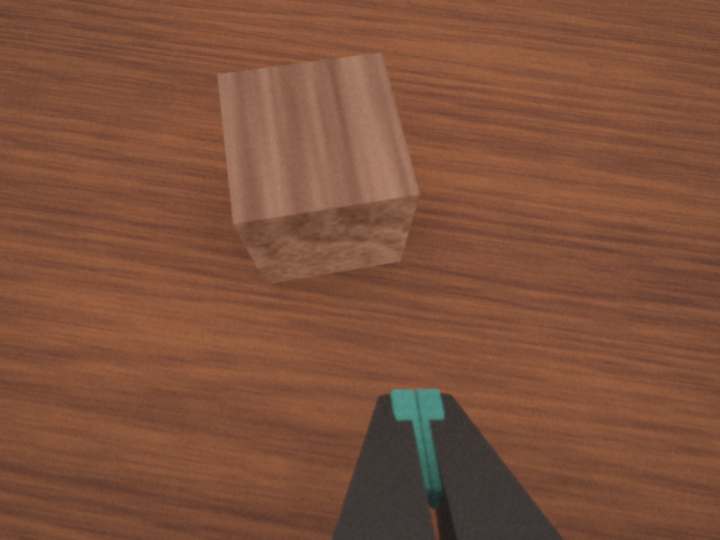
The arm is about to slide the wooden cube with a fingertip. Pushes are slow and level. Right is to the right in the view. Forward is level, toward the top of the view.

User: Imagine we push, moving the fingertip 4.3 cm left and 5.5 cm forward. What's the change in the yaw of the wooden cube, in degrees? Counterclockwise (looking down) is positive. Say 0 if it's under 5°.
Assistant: -18

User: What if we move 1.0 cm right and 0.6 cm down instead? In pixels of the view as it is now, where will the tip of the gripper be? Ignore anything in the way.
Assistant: (447, 400)

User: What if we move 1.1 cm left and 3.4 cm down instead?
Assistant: (366, 406)

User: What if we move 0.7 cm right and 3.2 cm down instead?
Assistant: (421, 406)

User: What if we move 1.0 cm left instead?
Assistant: (373, 398)

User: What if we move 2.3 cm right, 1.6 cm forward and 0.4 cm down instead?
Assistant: (495, 338)

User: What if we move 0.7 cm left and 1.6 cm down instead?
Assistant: (382, 402)

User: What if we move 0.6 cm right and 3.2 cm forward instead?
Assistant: (429, 278)

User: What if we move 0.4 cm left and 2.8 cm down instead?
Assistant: (388, 405)
